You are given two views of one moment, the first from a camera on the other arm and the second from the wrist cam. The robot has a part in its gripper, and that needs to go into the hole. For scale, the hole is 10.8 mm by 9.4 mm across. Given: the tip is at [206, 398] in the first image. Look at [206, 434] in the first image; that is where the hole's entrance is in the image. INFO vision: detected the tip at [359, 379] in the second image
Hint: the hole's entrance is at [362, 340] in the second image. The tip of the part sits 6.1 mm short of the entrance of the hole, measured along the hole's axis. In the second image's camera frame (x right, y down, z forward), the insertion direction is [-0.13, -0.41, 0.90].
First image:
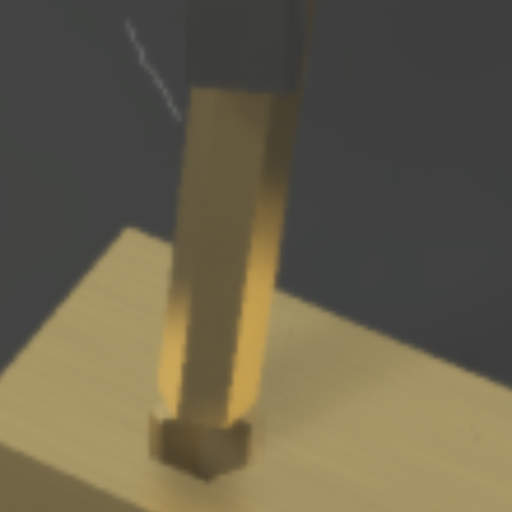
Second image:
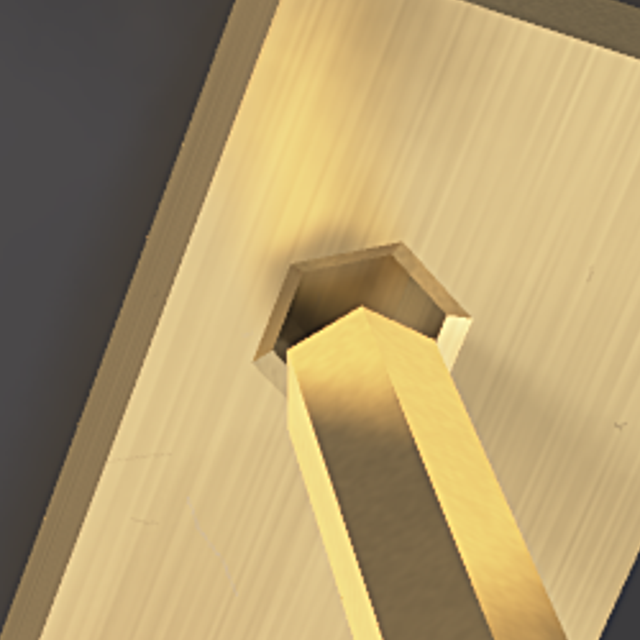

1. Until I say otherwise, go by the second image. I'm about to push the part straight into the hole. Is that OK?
No. Swing the part's rear end 2° left, pivoting on its tip. Roll it 21° clockwise, as seen from its rear end. Shift the part 0.8 mm right and 0.6 mm away from the camera. Then push it straight in.
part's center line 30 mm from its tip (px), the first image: [236, 166]
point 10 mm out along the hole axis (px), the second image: [383, 412]
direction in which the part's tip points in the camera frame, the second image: [-0.17, -0.42, 0.89]
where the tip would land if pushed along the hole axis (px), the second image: [347, 336]
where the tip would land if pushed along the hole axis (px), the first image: [202, 440]

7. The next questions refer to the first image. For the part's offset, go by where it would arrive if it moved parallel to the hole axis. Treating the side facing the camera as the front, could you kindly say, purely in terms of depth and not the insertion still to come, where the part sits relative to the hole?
In front of it

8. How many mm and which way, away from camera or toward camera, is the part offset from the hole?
0.9 mm toward the camera.
